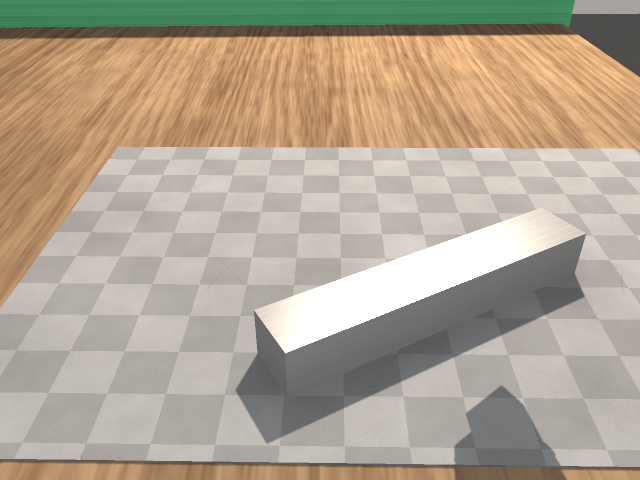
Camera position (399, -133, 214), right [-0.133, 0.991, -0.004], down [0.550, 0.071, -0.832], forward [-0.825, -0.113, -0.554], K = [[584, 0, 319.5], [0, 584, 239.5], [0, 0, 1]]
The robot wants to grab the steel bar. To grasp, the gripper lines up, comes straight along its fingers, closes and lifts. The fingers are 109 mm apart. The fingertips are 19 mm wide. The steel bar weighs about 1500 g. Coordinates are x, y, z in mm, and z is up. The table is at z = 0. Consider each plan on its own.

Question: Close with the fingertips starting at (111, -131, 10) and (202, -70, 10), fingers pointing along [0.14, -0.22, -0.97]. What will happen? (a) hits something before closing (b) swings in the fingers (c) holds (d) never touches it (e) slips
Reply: c

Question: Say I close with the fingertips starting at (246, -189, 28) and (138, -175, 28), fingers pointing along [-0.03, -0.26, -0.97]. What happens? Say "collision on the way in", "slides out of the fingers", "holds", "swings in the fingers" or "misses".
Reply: slides out of the fingers

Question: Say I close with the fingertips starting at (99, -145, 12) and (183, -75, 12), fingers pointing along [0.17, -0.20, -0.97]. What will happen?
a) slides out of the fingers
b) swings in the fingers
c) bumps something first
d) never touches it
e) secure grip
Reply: e
